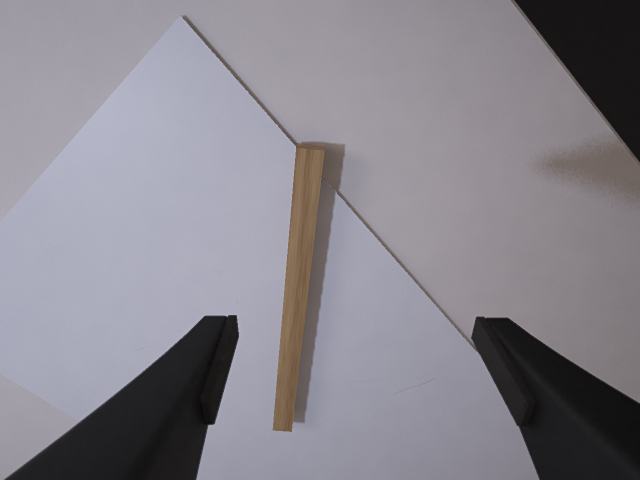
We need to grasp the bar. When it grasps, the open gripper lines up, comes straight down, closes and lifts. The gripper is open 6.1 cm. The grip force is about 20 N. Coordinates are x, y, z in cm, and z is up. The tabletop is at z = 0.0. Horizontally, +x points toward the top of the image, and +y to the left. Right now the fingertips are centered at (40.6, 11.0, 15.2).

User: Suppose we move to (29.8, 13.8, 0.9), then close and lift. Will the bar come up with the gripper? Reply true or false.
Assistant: true

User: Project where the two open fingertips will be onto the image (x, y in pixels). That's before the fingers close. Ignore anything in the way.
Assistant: (252, 315) and (336, 315)

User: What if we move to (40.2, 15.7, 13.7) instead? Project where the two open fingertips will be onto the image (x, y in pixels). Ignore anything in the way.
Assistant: (93, 302) and (295, 304)

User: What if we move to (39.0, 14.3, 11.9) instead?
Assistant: (168, 299) and (339, 300)

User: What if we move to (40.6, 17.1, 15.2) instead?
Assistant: (4, 325) and (239, 326)
